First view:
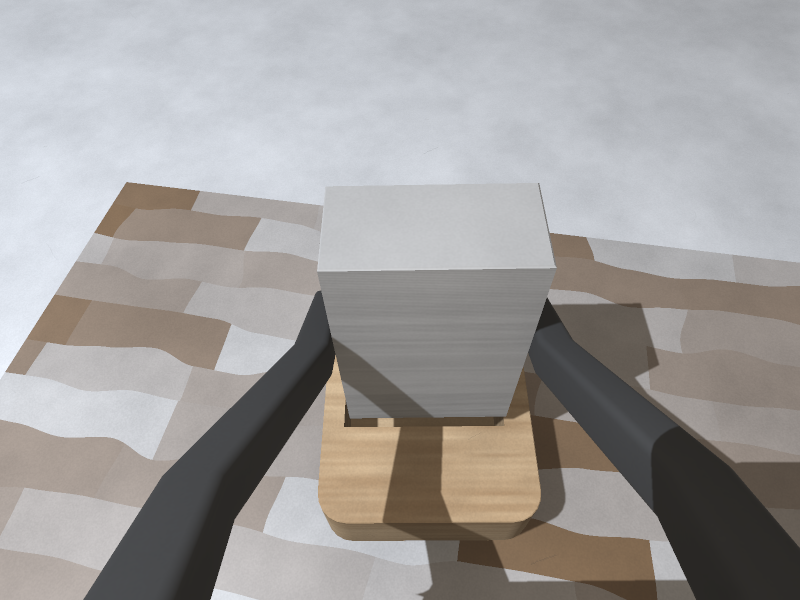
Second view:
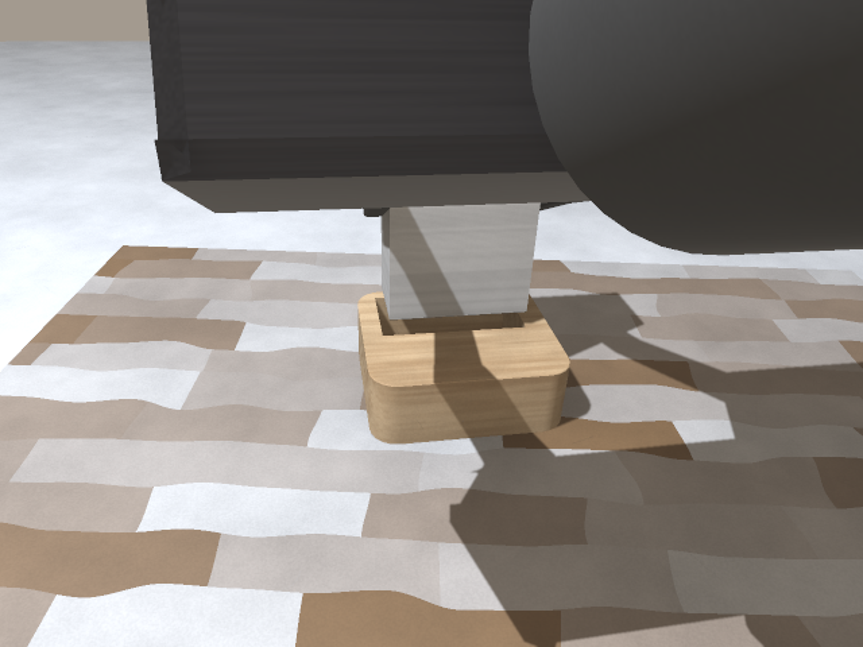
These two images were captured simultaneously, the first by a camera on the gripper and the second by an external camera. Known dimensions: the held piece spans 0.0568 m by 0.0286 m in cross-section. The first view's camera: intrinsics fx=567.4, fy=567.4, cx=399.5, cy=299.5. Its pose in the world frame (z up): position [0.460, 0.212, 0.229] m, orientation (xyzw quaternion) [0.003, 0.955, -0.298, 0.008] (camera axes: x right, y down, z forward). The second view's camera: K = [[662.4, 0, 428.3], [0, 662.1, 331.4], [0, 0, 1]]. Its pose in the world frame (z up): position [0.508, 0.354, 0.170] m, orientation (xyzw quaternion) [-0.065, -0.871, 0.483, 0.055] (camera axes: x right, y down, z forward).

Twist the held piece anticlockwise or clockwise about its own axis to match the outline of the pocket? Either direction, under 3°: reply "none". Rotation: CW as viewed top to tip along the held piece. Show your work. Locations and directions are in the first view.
Across its tip, its midline runs from (353, 383) to (500, 381)
Matched to the pocket, that would run from (353, 383) to (500, 381)
So it's rolled about 0°
So: none

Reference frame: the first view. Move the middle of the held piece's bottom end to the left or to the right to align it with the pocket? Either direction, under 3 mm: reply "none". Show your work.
Tip at (426, 382), pocket at (423, 387)
Gap along the axis ≈ 6.5 mm
Pushed straight in, it lands at (426, 390)
Its miss has a component of 3.3 px to the right
Scale that way ≈ 2.58 px/mm
Offset = 3.3 / 2.58 = 1.3 mm
So: none

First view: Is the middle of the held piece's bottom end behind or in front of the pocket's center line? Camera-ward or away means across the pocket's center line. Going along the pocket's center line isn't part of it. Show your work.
The first view: tip at (426, 382), pocket at (423, 387)
The second view: tip at (452, 299), pocket at (448, 312)
Let g be the gap along the axis, d the offset away from the first view's camera, and s the offset to the right in the first view
s ≈ 1.3 mm
In the first view it looks 2.1 mm out along the axis: 0.44 g + 0.9 d - 0.01 s = 2.1
In the second view it looks 5.3 mm out along the axis: 0.87 g + 0.49 d + 0.08 s = 5.3
Solving: g = 6.4 mm, d = -0.8 mm
So: in front

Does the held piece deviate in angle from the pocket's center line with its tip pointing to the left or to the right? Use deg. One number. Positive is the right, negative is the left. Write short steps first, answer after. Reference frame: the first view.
Tip at (426, 382)
50 mm back along its center line: (430, 309)
If it were straight, that would be at (430, 309)
The difference has a component of 0.0 px to the right
At about 3.27 px/mm, that's 0.0 / 3.27 = 0.0 mm
Its top leans asin(0.0 / 50) = 0° that way
So: 0

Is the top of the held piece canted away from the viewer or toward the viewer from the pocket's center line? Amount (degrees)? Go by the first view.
0°

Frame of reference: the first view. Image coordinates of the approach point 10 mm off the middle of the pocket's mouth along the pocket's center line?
(423, 376)

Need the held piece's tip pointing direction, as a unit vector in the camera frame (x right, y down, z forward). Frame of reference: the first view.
[0.02, 0.57, 0.82]

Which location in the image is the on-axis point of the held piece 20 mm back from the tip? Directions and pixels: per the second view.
(454, 256)

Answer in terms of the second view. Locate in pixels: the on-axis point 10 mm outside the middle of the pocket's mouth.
(449, 291)

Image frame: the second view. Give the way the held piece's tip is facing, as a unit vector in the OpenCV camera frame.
[-0.03, 0.85, 0.53]

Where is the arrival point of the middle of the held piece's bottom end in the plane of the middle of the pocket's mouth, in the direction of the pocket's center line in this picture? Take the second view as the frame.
(451, 313)
